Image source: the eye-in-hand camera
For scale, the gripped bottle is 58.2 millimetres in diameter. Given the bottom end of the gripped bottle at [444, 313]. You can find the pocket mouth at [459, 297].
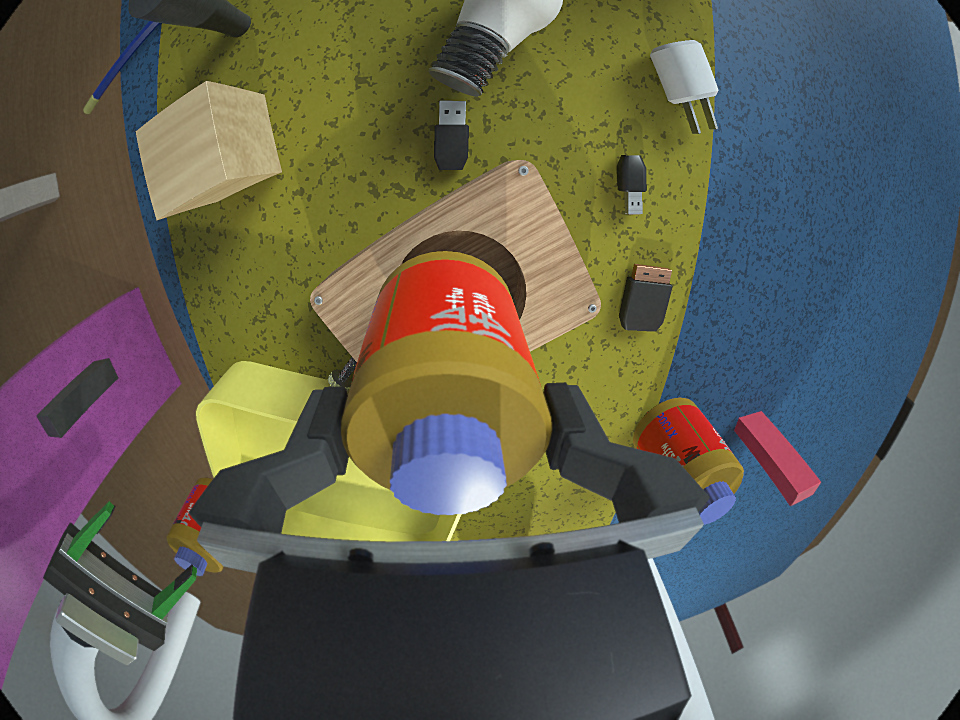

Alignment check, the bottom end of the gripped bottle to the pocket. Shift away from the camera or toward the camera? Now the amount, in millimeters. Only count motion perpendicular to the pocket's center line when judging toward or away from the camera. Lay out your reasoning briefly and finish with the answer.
Leading end at [444, 313], pocket at [459, 297]
Gap along the axis ≈ 13.3 mm
Pushed straight in, it lands at [445, 302]
Its miss has a component of 5.8 px away from the camera
Scale that way ≈ 2.04 px/mm
Offset = 5.8 / 2.04 = 2.8 mm
Answer: Toward, 2.8 mm
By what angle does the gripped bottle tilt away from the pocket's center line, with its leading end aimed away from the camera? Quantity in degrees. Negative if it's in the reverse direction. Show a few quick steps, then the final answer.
Leading end at [444, 313]
50 mm back along its center line: [445, 394]
If it were straight, that would be at [439, 379]
The difference has a component of 16.5 px away from the camera
At about 2.66 px/mm, that's 16.5 / 2.66 = 6.2 mm
Its back end leans asin(6.2 / 50) = 7° that way, so its leading end points toward the camera
Answer: -7
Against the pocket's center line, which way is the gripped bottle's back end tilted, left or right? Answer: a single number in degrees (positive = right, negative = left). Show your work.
Leading end at [444, 313]
50 mm back along its center line: [445, 394]
If it were straight, that would be at [439, 379]
The difference has a component of 5.7 px right
At about 3.24 px/mm, that's 5.7 / 3.24 = 1.8 mm
Its back end leans asin(1.8 / 50) = 2° that way, so its leading end points left
Answer: 2
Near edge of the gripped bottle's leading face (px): [445, 254]
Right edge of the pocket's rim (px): [525, 299]
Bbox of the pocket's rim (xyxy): [392, 231, 526, 355]
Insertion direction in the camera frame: [-0.06, -0.51, 0.86]
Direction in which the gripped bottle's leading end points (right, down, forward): [-0.09, -0.61, 0.79]
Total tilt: 7°
